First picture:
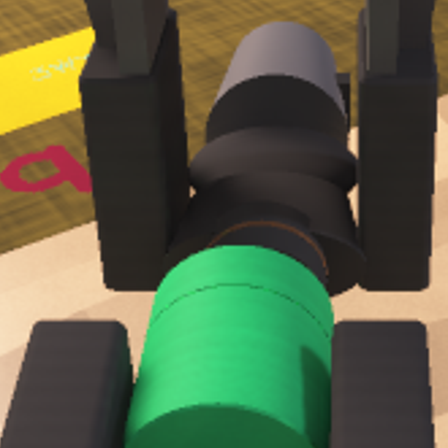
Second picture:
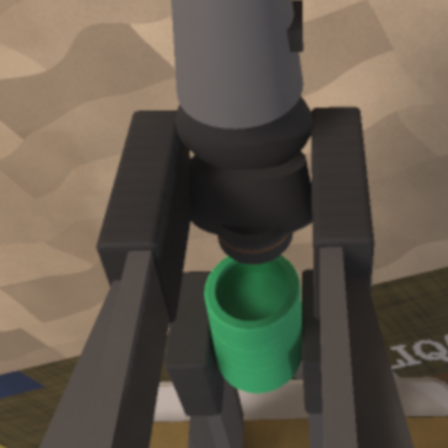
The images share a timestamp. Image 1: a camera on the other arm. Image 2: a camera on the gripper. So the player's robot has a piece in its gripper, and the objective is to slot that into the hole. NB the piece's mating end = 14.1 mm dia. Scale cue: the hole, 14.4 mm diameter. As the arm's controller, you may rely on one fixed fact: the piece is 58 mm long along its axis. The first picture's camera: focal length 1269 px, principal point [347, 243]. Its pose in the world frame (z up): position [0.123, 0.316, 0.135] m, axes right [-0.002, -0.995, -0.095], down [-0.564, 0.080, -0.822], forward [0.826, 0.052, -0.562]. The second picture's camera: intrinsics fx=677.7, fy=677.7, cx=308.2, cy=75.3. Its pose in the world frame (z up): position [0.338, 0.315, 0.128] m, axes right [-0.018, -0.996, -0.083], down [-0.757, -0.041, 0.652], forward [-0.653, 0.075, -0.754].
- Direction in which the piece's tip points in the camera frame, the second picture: [0.01, 0.77, 0.64]
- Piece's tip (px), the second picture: [255, 234]
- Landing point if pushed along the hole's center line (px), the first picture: [255, 354]
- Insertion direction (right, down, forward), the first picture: [0.00, 0.55, -0.84]
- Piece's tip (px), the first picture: [261, 298]
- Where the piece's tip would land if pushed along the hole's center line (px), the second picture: [259, 265]
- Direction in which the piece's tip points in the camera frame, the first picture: [0.00, 0.55, -0.84]

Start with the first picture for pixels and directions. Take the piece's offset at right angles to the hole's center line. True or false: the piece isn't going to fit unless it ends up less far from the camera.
True

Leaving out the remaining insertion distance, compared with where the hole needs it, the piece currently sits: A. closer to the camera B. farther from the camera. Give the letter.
B
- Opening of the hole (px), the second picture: [252, 286]
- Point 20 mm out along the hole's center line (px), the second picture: [244, 219]
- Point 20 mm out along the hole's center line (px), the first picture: [255, 214]
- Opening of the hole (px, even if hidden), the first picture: [243, 318]
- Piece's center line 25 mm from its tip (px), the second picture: [245, 138]
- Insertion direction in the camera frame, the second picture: [0.02, 0.77, 0.64]

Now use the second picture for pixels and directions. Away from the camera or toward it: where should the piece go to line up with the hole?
Toward it
